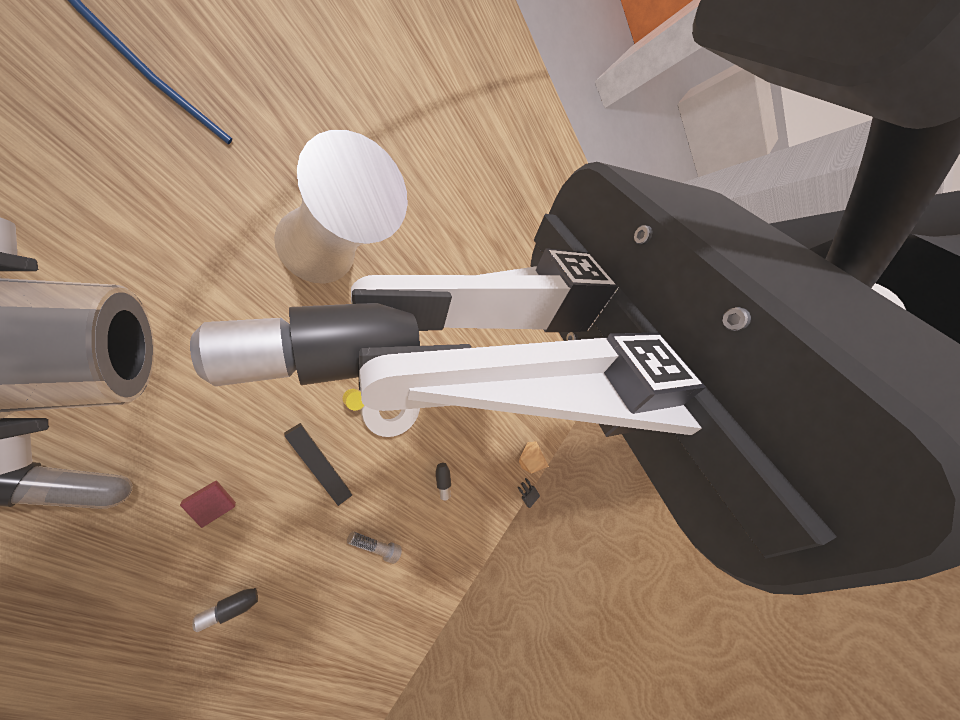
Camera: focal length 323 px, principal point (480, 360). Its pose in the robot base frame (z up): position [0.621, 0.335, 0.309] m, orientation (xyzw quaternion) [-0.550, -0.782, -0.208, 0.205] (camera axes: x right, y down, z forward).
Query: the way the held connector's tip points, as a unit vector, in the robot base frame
[0.43, -0.89, -0.12]
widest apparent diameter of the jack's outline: 70 px
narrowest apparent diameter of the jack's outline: 38 px
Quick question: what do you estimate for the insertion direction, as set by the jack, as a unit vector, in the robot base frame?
[0.34, -0.93, -0.13]
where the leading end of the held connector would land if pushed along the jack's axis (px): (110, 356)
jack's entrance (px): (127, 345)
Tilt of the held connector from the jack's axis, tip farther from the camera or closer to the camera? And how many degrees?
0°
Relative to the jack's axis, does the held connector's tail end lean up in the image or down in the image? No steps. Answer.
up
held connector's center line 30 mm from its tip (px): (384, 338)
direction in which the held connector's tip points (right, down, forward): [-0.89, 0.12, -0.44]
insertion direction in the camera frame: [-0.90, 0.02, -0.44]
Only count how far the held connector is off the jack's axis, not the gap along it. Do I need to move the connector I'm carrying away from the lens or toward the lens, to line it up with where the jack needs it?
I need to move it away from the lens.
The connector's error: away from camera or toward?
Toward the camera.
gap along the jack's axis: 10.5 mm
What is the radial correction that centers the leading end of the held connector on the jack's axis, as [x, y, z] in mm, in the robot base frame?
[-1.6, 0.1, -5.0]
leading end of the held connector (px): (199, 355)
